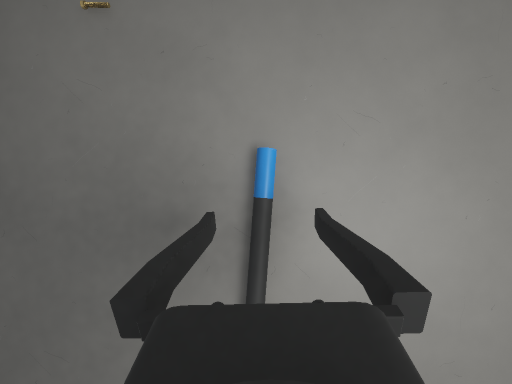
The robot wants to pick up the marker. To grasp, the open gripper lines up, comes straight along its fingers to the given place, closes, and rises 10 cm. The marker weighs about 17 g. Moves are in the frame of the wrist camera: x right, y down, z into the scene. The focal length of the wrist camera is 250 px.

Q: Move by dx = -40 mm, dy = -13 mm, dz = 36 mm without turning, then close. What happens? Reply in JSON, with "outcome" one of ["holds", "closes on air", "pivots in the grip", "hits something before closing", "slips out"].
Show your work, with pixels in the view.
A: Open fingertips: [173, 200] and [254, 197]
Their height above the table: 11 mm
Way in: a finger hits the marker at [261, 208].
Answer: {"outcome": "hits something before closing"}

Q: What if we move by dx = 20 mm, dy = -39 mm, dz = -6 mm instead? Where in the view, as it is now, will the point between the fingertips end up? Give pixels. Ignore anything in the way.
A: [295, 160]
